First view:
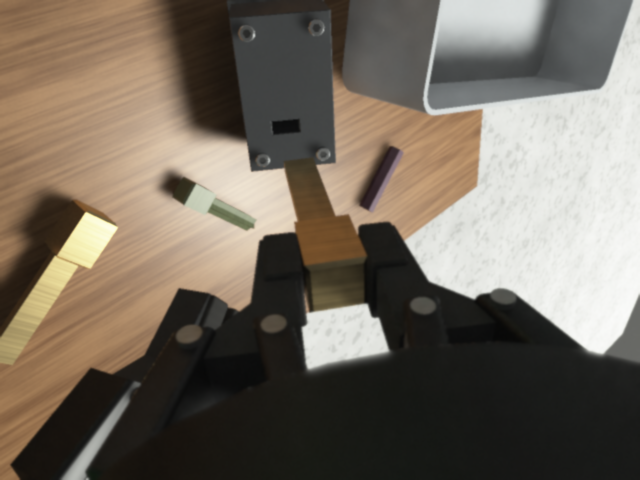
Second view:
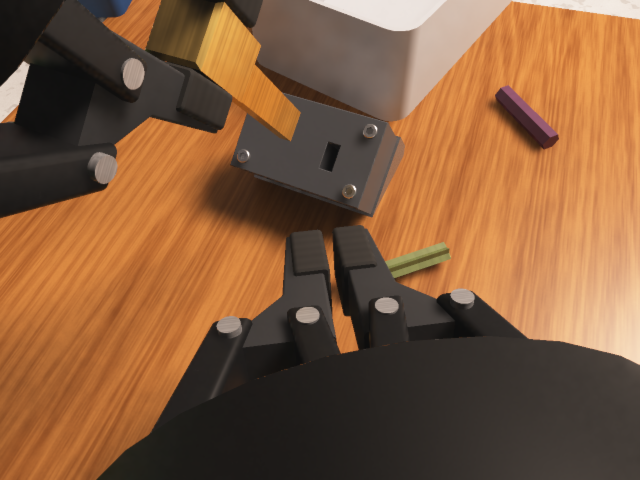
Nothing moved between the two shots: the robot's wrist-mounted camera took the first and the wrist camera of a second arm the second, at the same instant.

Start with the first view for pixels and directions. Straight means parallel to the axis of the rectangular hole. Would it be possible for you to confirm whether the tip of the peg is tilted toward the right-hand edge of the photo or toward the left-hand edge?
It is tilted toward the left-hand edge.
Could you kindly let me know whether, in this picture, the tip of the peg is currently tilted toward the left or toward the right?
The tip is tilted toward the left.
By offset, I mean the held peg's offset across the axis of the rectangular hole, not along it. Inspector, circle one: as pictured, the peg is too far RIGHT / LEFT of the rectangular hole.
Right
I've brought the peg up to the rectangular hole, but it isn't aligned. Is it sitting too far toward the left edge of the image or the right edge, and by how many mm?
The right edge, 2 mm
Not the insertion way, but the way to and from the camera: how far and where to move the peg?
3 mm farther from the camera
